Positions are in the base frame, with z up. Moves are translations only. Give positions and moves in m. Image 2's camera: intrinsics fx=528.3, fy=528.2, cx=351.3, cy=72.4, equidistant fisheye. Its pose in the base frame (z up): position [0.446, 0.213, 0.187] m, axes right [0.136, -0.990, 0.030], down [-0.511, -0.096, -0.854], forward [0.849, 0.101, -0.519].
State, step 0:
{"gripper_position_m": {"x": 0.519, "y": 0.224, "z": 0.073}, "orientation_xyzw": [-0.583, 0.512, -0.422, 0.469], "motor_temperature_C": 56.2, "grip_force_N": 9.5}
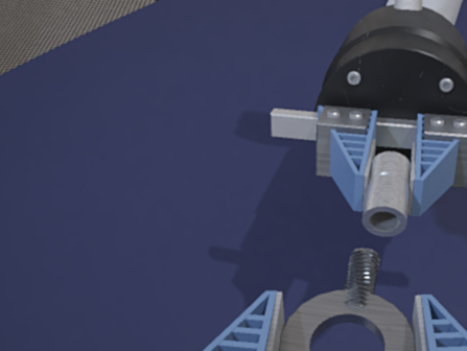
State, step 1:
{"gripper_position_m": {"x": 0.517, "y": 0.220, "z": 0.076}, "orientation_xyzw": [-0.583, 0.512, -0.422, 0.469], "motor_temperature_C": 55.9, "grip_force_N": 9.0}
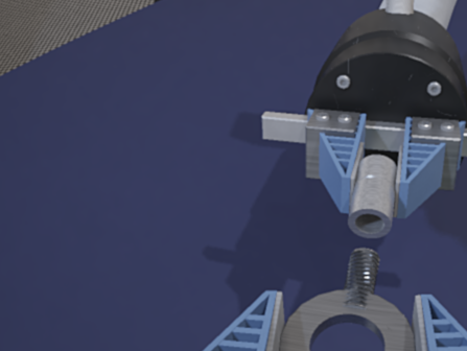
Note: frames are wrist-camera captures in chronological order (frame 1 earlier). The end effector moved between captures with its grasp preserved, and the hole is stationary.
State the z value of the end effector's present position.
0.076
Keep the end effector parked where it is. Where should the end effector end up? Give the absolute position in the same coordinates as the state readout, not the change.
{"x": 0.517, "y": 0.220, "z": 0.076}
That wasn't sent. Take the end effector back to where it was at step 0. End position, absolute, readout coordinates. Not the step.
{"x": 0.519, "y": 0.224, "z": 0.073}
